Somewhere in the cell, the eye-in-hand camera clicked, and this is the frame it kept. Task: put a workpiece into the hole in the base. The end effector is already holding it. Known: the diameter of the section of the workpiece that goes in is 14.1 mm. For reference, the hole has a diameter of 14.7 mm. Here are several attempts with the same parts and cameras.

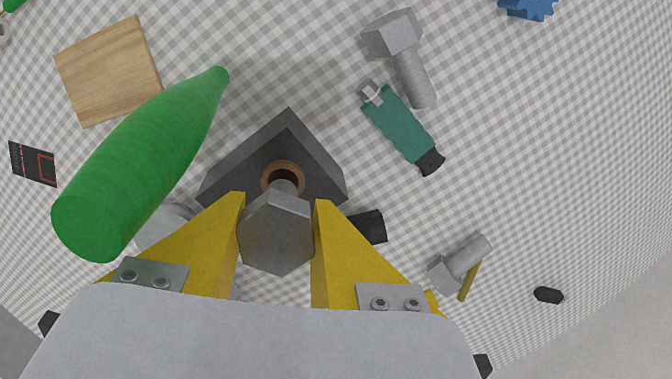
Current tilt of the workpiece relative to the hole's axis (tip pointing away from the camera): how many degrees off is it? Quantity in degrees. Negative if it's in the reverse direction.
12
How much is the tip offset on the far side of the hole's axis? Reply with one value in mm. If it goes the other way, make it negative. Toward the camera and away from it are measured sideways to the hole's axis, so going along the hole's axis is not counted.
0
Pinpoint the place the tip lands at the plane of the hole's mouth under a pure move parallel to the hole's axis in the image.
[282, 183]

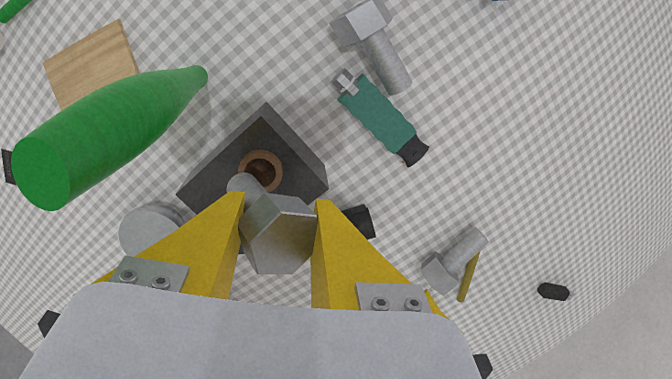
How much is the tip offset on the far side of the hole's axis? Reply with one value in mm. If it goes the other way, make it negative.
3
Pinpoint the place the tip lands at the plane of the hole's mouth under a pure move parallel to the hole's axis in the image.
[245, 175]

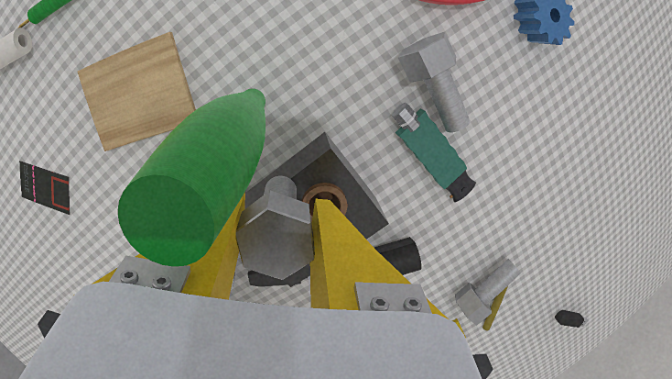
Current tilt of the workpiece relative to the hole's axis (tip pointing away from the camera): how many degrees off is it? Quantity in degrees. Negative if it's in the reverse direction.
0
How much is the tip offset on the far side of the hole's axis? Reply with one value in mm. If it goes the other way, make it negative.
-9
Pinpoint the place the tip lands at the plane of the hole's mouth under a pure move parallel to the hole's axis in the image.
[280, 190]

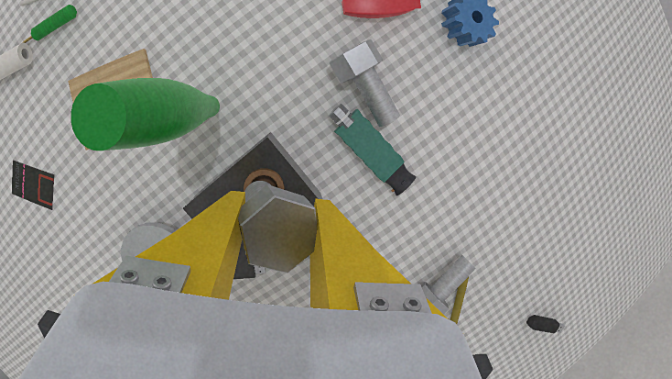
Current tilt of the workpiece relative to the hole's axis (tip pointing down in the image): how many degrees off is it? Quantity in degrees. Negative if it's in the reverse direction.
-1
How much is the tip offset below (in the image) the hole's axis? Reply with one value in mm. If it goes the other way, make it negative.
-3
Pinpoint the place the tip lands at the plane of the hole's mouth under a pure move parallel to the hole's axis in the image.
[263, 183]

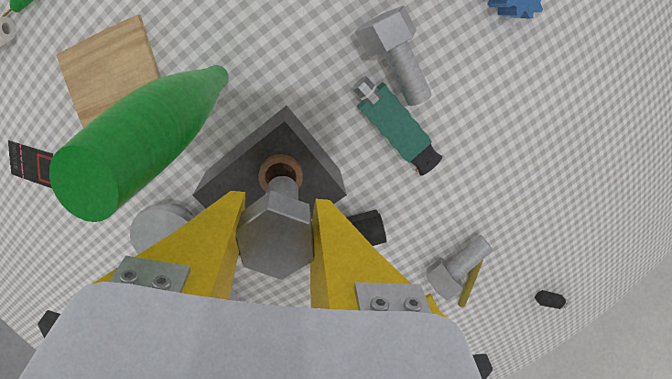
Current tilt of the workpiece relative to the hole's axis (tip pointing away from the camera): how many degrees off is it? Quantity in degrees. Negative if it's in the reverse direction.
4
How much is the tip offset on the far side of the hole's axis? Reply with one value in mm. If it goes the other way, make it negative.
1
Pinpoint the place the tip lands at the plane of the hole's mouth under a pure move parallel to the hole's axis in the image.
[283, 180]

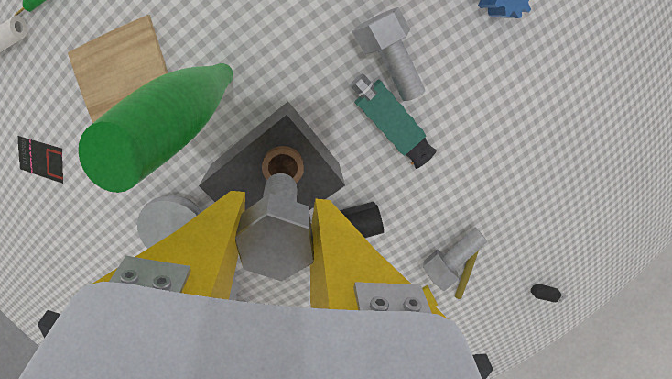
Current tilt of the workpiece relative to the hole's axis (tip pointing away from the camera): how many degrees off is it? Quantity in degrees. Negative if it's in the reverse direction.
0
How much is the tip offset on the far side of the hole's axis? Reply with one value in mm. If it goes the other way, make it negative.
0
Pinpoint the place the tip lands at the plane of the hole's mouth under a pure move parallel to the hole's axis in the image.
[282, 168]

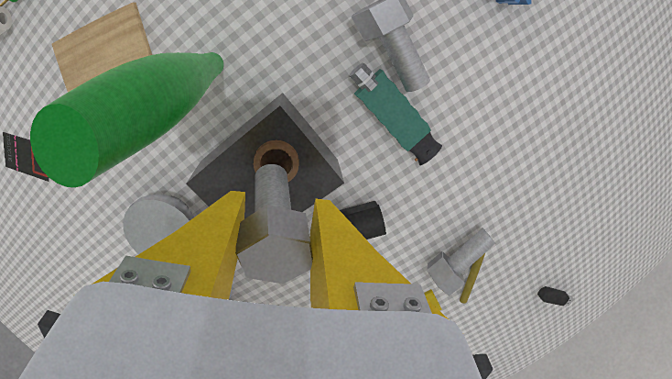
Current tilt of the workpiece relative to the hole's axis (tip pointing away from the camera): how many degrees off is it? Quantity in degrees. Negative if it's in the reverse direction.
-13
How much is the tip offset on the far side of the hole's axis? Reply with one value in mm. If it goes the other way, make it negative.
2
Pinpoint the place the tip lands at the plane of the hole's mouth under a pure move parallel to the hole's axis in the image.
[272, 168]

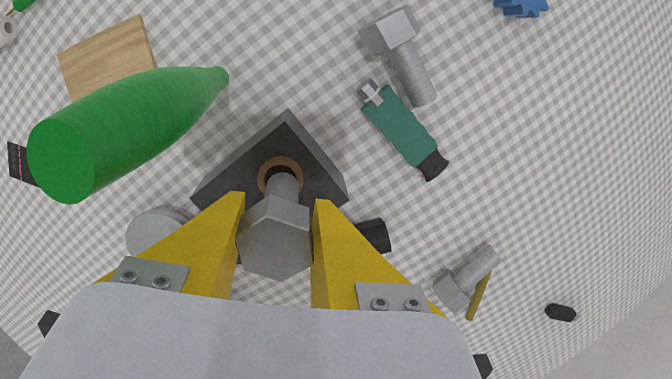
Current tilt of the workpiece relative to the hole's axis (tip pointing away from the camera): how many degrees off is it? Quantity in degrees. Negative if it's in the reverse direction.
-4
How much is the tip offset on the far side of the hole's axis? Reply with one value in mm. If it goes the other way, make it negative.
1
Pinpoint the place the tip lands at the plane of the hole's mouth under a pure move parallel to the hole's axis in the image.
[283, 183]
